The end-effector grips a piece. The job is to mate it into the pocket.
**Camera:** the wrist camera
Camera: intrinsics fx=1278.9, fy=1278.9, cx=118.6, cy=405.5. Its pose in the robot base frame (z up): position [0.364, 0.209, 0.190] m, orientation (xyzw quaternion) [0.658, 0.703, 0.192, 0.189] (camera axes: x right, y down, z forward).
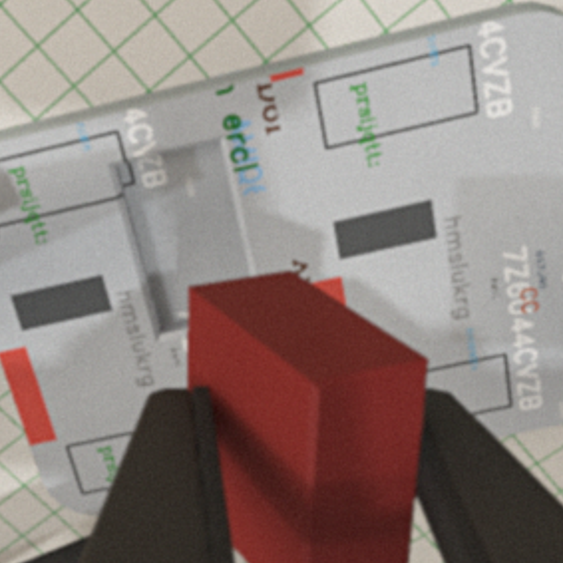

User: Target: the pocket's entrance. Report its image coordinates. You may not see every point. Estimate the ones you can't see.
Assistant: (189, 243)
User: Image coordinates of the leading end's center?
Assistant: (234, 383)
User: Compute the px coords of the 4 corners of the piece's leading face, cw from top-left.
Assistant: (190, 288), (282, 274), (275, 469), (189, 487)
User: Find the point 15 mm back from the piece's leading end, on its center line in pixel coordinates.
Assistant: (297, 437)
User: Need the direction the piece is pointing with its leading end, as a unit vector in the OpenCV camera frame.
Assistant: [-0.37, -0.40, 0.84]
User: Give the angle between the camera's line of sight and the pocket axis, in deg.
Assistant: 24
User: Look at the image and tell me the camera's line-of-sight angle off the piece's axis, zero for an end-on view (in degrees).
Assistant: 36
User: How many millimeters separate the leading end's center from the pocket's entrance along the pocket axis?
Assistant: 55.8 mm
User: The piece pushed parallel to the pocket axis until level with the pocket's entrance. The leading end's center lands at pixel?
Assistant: (211, 199)
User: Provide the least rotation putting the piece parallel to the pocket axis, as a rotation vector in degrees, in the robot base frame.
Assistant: [22, 7, 0]
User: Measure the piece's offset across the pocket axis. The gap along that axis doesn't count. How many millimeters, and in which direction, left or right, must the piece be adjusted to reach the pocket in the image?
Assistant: 4.1 mm, left
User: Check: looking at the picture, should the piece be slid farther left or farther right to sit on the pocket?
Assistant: Farther left
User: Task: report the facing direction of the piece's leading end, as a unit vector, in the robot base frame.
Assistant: [0.12, -0.37, -0.92]
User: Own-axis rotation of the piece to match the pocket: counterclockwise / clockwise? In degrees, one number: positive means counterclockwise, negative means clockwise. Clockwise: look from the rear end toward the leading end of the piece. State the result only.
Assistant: 14
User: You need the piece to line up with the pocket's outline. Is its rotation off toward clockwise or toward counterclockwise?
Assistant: It's off toward clockwise.
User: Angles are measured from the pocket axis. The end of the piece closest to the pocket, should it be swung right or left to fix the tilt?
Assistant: It should be swung right.
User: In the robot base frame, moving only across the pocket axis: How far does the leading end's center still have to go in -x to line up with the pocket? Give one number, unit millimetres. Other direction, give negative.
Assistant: -7.5
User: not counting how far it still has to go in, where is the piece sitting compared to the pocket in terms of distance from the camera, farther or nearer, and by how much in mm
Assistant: nearer, 6.9 mm
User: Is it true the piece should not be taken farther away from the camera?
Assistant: No
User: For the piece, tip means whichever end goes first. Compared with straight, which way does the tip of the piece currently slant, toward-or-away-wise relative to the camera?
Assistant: Away from the camera
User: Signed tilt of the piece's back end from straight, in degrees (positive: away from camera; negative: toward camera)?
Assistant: -3°
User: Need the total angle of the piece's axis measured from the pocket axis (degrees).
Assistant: 23
